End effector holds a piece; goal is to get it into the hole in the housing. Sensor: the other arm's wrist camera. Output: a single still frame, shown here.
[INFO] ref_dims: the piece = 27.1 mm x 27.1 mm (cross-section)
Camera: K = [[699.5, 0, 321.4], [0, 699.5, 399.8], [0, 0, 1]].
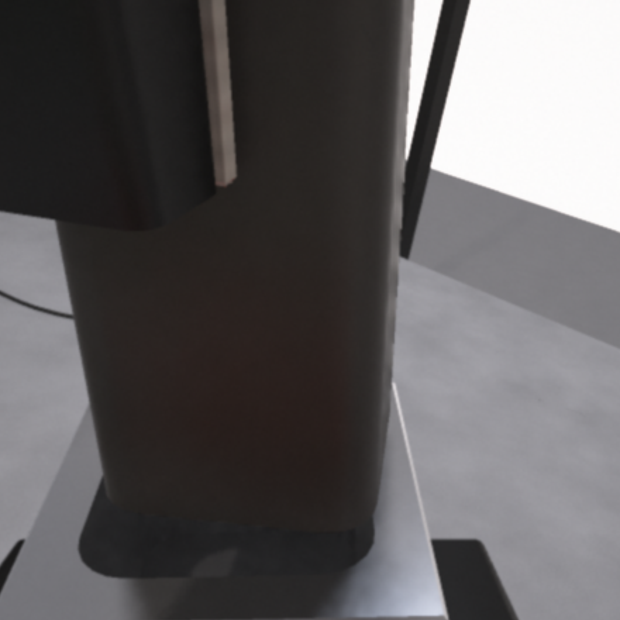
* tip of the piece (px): (260, 451)
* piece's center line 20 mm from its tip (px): (252, 278)
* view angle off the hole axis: 51°
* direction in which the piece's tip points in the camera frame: [0.00, 0.86, 0.50]
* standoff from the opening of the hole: 1.1 mm
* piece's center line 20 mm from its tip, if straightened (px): (251, 281)
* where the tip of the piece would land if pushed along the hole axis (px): (261, 458)
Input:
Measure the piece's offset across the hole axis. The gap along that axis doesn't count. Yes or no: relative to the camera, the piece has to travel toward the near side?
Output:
Yes
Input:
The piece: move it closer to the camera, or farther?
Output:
Closer
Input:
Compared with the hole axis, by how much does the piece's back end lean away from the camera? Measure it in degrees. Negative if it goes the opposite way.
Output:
2
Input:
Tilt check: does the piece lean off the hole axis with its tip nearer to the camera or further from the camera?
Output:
nearer
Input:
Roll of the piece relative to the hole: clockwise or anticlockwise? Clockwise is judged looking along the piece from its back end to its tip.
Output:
clockwise
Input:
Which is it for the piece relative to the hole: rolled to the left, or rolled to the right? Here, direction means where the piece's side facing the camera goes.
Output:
left
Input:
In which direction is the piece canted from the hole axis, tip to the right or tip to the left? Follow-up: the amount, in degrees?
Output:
0°
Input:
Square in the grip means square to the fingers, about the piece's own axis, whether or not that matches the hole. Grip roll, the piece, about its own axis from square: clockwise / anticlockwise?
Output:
anticlockwise
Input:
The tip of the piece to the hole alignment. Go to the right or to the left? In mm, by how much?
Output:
3.0 mm left
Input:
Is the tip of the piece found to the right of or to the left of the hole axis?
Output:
right
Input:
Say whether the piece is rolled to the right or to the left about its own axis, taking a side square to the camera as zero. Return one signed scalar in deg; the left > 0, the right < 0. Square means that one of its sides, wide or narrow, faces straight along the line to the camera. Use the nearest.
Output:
15
